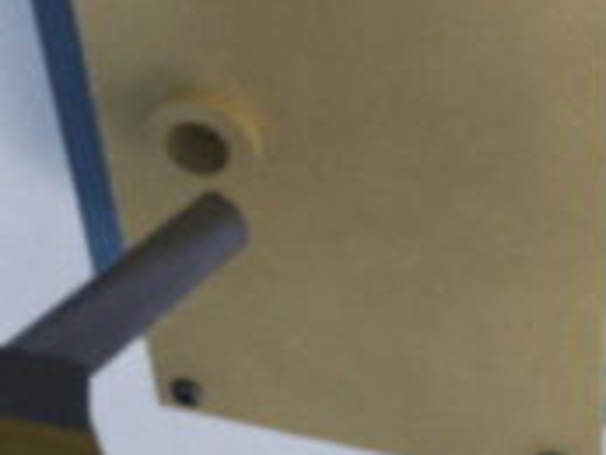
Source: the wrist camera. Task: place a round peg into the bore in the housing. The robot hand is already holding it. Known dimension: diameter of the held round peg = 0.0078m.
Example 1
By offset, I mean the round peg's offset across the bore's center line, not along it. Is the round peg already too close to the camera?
No
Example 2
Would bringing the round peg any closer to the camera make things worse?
No
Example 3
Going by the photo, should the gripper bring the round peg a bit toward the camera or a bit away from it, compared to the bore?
A bit toward the camera, 2 mm.
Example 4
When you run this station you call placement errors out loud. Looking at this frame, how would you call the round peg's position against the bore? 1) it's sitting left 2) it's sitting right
2
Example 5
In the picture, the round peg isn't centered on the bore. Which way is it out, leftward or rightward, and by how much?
Rightward, 6 mm
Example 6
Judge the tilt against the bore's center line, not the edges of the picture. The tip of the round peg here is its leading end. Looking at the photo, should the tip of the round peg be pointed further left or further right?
It should be pointed further left.
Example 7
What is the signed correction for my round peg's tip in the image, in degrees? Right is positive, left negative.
-26.0°
